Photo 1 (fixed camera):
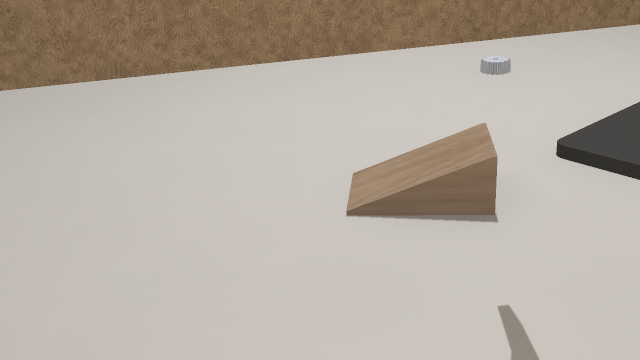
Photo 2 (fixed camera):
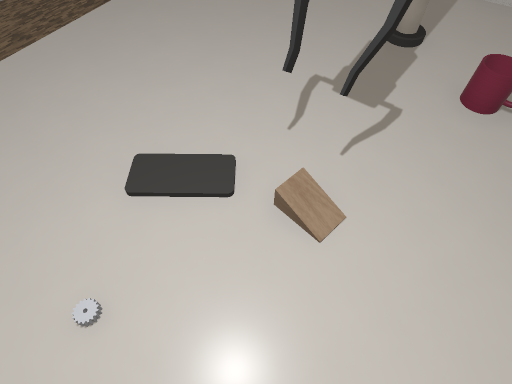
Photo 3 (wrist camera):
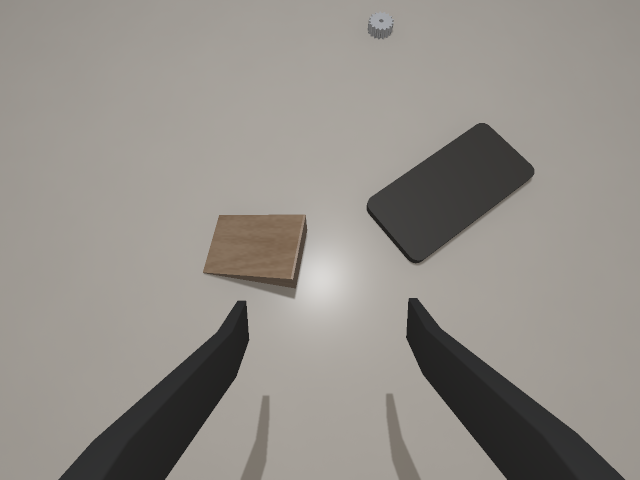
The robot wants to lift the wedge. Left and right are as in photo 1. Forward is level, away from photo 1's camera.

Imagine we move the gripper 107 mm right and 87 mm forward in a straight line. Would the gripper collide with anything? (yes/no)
no
